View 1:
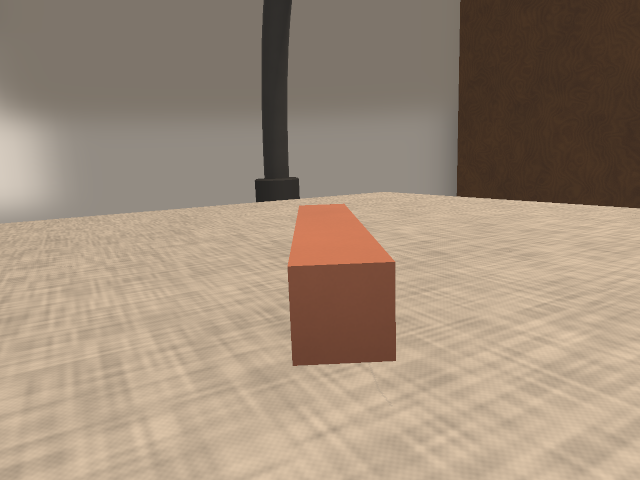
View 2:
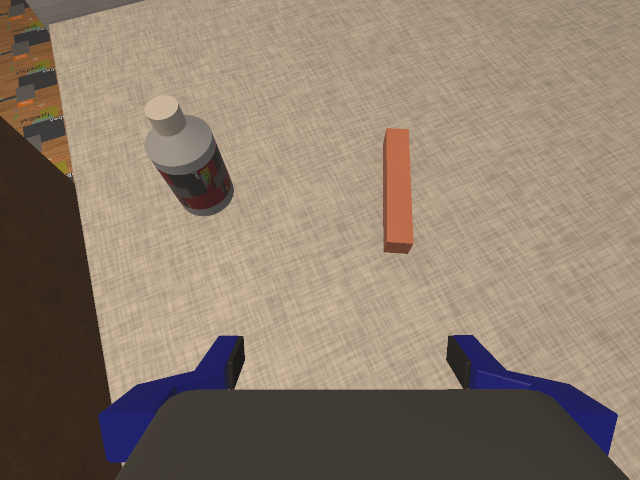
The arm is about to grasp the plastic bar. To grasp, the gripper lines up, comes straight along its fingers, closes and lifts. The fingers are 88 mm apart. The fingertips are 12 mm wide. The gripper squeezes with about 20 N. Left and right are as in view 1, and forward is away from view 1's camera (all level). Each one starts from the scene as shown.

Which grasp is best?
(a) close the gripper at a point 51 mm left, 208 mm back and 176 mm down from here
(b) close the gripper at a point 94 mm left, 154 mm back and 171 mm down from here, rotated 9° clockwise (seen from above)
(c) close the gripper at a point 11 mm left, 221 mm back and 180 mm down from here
(a)
